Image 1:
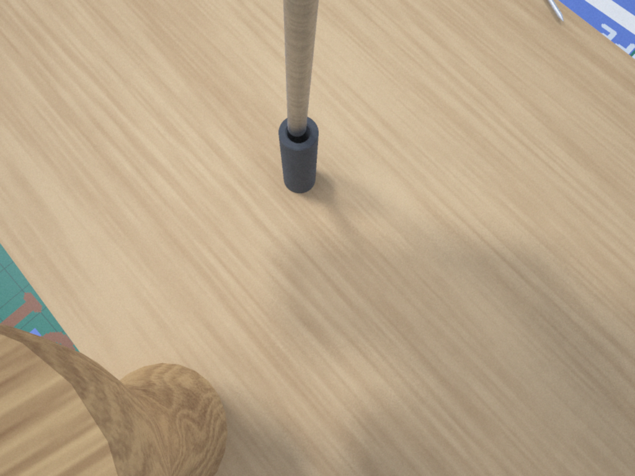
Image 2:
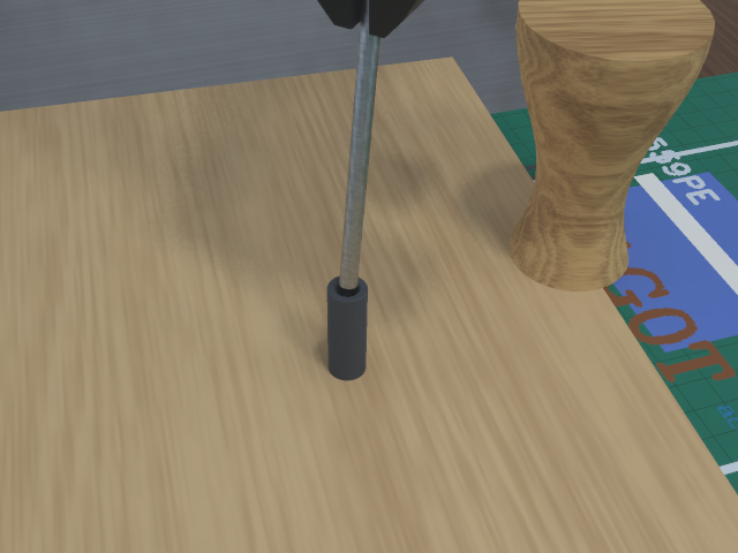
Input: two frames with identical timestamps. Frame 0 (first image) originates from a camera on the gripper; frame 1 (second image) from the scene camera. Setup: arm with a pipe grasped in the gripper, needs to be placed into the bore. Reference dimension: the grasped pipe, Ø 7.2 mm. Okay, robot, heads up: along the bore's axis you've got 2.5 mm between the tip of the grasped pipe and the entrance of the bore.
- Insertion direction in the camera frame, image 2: [-0.02, 0.74, 0.67]
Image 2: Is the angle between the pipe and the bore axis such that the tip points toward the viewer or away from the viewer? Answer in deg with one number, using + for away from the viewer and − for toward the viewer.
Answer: -11
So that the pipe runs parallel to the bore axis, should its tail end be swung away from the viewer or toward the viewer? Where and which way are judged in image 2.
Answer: Toward
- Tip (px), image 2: [348, 284]
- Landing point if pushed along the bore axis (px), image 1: [297, 130]
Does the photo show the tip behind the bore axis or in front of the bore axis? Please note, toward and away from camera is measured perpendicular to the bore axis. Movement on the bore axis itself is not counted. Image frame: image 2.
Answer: In front
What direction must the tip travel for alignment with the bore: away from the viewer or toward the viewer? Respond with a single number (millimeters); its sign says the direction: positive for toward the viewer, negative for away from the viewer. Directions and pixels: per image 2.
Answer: -0.7
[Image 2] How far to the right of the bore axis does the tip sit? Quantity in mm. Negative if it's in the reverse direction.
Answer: 0.3
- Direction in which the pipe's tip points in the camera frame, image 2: [-0.08, 0.85, 0.51]
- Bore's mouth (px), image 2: [347, 287]
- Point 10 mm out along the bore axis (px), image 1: [298, 117]
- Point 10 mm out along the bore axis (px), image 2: [347, 268]
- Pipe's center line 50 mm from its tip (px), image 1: [298, 63]
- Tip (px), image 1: [297, 127]
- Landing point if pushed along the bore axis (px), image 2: [348, 288]
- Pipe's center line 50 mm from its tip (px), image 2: [358, 166]
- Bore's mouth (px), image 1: [298, 131]
